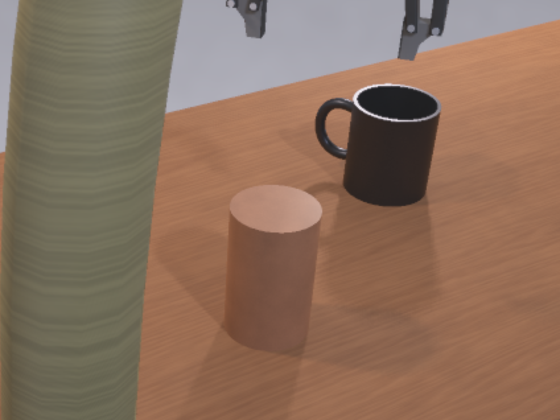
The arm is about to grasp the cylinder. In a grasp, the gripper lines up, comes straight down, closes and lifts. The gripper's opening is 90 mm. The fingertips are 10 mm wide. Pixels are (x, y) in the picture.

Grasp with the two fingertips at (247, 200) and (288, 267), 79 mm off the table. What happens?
It's held firmly, and lifts cleanly.
